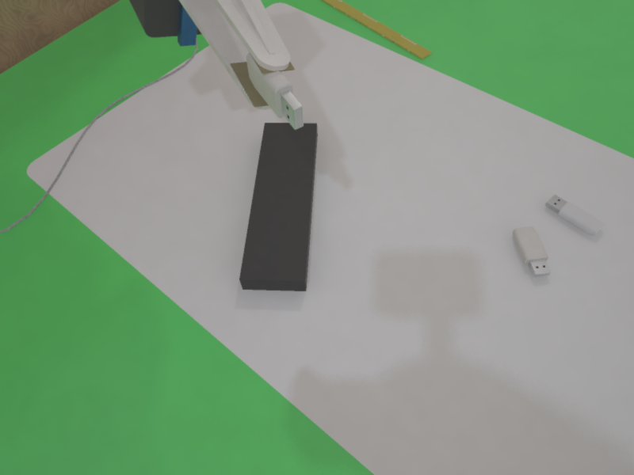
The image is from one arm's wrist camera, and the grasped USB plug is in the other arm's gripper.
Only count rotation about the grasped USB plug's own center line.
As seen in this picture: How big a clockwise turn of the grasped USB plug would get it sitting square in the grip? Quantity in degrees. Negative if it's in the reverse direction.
15

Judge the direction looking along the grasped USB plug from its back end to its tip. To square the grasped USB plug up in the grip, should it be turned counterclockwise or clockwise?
counterclockwise
